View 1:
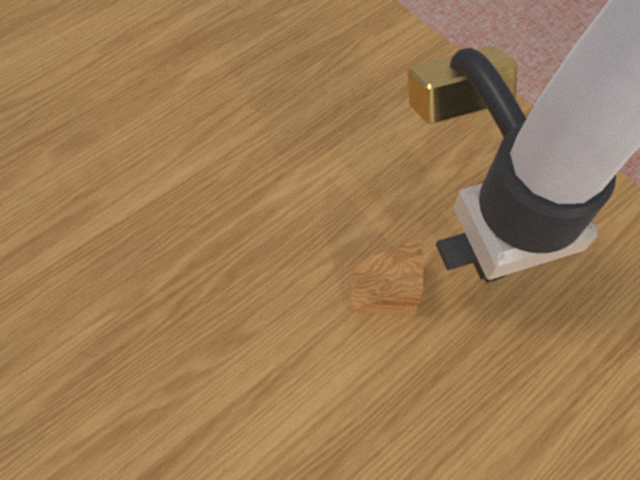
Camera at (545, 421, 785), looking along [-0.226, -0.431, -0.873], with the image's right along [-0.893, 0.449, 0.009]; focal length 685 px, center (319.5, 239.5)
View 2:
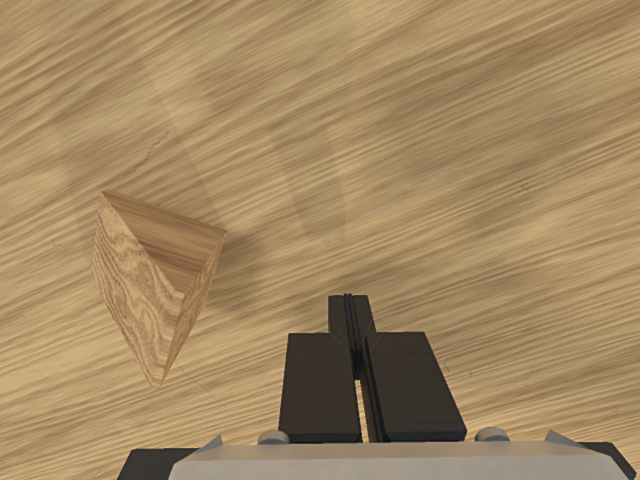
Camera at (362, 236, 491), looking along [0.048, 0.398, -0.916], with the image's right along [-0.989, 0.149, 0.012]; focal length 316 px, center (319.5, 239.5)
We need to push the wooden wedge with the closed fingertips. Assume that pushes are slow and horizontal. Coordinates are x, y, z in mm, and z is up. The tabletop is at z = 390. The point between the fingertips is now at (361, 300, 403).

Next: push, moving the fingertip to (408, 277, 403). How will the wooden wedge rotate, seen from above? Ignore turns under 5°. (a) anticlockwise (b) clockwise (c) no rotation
a

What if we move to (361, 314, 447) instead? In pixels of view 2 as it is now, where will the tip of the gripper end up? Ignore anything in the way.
(372, 475)
